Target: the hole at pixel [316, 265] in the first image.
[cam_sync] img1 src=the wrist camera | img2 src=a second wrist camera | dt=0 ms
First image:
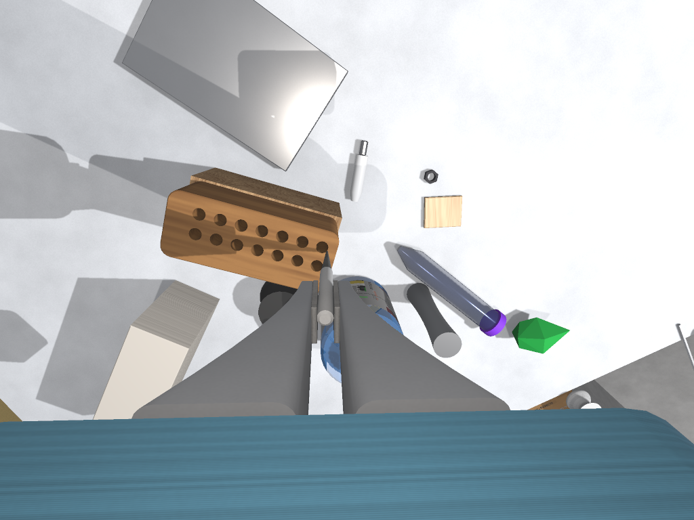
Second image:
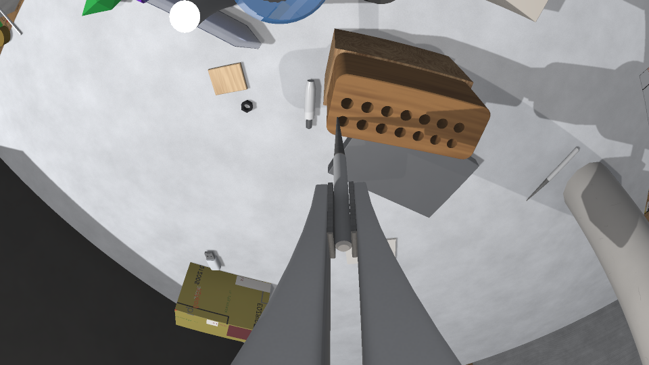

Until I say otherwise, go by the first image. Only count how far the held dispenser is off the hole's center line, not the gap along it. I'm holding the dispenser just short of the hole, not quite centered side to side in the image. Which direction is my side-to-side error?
Rightward.

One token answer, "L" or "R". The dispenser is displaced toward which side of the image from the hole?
R

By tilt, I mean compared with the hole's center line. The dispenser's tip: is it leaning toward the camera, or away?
away

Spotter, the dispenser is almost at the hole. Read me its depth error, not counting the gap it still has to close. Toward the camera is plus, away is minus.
+8.8 mm

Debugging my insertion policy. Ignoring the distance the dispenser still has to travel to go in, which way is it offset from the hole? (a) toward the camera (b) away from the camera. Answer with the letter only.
a

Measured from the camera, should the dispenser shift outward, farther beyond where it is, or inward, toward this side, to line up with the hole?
Outward
